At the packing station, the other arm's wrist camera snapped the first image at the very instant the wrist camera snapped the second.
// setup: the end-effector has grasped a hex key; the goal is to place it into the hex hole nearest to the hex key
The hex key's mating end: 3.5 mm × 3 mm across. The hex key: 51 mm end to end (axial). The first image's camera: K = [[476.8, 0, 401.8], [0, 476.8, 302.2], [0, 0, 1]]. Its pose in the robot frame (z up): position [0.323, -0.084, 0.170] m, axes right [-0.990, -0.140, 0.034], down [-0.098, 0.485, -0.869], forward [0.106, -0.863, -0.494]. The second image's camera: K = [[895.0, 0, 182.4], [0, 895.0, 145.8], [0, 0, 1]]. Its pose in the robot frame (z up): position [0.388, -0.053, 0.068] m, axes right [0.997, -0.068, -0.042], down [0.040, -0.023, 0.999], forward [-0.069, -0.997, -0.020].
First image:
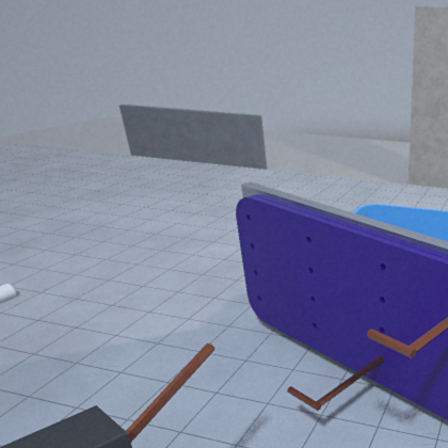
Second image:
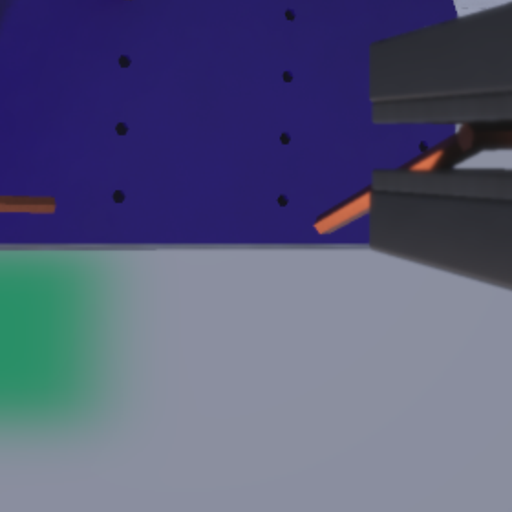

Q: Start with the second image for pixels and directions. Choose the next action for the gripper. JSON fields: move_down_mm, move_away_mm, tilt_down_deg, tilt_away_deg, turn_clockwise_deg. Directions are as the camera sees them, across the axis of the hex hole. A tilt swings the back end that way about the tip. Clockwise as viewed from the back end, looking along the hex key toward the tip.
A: {"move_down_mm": 0.0, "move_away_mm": -3.5, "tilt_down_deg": 15, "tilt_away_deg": 14, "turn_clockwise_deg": 3}
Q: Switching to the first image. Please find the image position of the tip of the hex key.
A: (211,346)
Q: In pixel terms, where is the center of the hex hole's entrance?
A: (382,267)
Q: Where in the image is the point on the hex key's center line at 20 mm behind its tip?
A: (168,393)
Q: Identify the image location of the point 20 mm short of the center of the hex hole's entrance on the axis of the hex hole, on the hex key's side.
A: (353,282)
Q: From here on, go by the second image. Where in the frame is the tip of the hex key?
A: (323,224)
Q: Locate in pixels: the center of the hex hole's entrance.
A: (118,196)
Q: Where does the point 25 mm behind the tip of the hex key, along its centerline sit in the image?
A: (387,188)
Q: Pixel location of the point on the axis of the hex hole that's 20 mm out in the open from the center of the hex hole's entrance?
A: (150,200)
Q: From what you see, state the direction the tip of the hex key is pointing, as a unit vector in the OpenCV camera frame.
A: [-0.22, 0.29, 0.93]
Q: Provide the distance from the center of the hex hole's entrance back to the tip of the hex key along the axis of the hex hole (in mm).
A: 85.8
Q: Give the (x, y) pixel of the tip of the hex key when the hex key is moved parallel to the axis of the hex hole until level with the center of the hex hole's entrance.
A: (131,198)
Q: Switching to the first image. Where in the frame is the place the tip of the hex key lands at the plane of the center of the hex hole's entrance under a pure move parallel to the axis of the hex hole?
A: (376,264)
